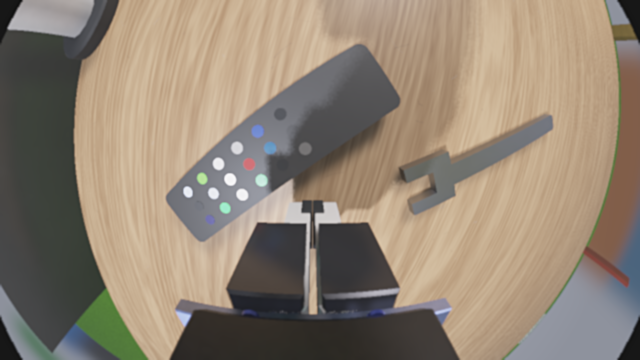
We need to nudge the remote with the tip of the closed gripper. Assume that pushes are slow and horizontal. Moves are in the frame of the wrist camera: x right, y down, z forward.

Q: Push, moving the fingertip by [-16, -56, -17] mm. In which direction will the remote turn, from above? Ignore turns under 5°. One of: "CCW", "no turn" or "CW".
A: CCW

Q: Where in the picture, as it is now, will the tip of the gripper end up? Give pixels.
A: [284, 125]

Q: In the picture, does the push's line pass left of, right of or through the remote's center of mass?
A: Right of it
